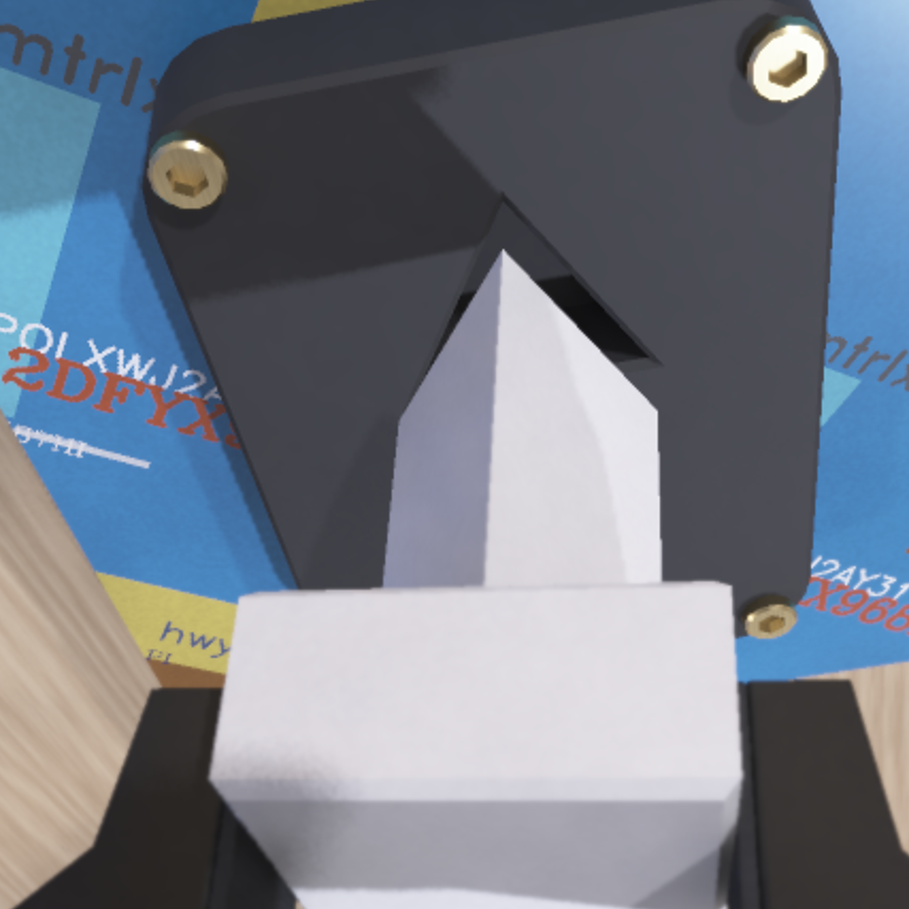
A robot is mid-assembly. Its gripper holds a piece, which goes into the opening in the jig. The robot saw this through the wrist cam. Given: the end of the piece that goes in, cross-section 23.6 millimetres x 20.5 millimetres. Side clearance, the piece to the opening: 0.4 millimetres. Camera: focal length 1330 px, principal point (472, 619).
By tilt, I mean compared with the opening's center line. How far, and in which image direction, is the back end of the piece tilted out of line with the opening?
8° to the left

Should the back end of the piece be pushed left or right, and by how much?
Right, 8°

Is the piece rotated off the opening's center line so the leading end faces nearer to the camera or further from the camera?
Nearer

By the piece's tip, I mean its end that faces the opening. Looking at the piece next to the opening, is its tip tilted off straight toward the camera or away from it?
Its tip is tilted off toward the camera.

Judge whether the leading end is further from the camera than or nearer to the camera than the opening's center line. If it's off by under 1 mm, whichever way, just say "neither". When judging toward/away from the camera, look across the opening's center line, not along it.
Nearer

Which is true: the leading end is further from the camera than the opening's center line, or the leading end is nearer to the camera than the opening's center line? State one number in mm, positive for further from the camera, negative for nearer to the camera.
-10.3

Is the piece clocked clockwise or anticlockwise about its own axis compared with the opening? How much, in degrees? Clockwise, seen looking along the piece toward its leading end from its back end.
2° clockwise

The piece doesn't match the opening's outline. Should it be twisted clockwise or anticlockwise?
anticlockwise

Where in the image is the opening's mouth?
(523, 328)

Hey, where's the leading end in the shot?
(519, 358)

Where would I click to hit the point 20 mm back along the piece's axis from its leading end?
(511, 550)

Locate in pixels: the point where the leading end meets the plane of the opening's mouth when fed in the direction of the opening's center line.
(502, 244)
